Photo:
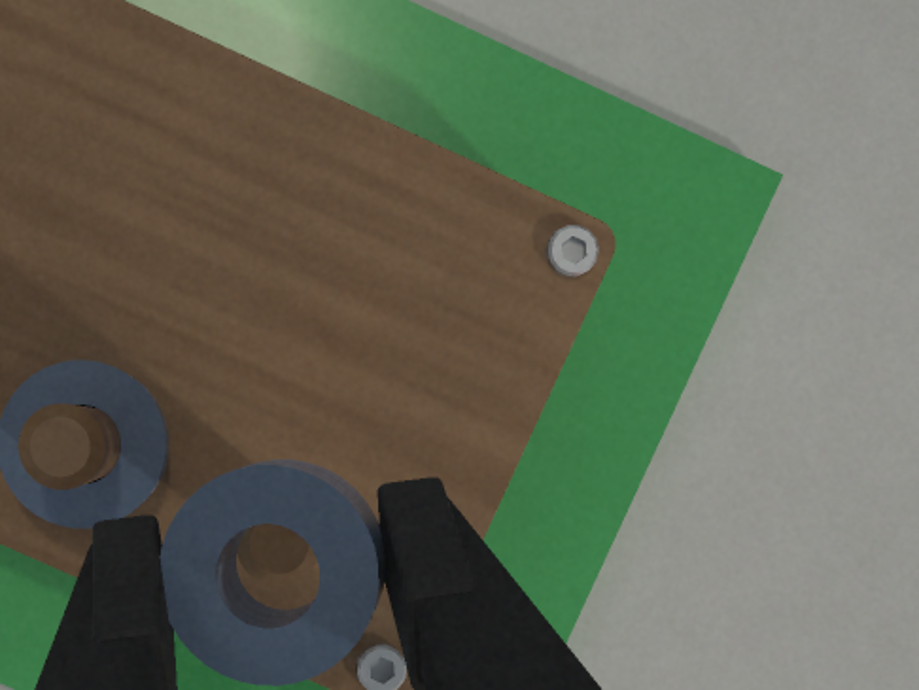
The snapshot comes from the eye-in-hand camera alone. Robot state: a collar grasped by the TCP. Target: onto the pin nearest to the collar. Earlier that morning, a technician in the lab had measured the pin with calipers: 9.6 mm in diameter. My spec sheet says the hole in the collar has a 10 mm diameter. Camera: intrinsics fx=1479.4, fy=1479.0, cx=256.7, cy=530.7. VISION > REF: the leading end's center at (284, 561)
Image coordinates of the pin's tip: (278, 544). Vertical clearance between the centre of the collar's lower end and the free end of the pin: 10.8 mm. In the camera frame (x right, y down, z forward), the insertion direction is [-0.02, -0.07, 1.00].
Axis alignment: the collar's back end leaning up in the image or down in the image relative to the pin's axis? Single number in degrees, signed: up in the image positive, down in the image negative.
-1
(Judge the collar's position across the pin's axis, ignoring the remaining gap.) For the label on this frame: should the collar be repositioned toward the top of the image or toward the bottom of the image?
Top
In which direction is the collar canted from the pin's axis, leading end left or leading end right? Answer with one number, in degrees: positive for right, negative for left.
10
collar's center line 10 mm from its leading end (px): (270, 573)
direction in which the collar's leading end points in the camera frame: [0.15, -0.09, 0.98]
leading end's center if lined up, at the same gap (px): (282, 552)
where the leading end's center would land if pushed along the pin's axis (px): (280, 552)
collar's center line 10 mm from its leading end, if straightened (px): (288, 570)
